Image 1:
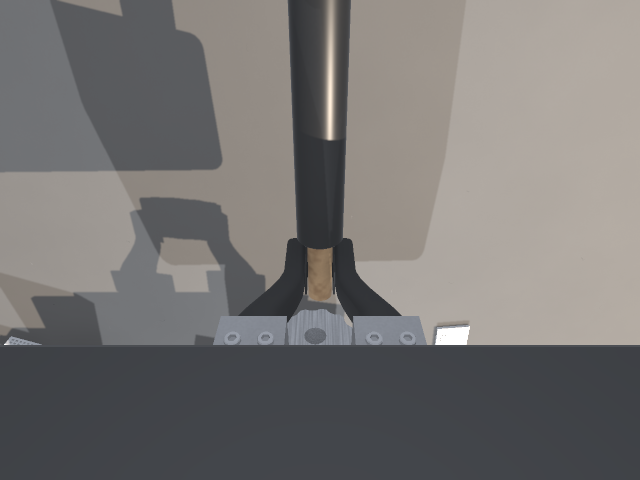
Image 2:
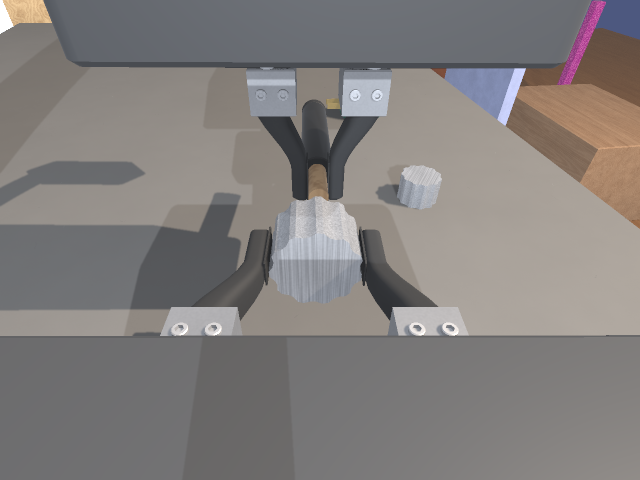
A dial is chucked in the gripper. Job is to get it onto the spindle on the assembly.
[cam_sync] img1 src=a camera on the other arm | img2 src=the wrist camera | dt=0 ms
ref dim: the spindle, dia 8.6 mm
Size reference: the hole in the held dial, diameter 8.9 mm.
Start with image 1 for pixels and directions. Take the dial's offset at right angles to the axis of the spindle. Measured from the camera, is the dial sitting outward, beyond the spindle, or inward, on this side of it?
Outward
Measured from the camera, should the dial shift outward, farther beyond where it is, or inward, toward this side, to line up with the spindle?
Inward
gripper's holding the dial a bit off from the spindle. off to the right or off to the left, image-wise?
to the left
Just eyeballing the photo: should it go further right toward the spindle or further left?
It should go further right.
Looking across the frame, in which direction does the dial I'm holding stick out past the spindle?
To the left.
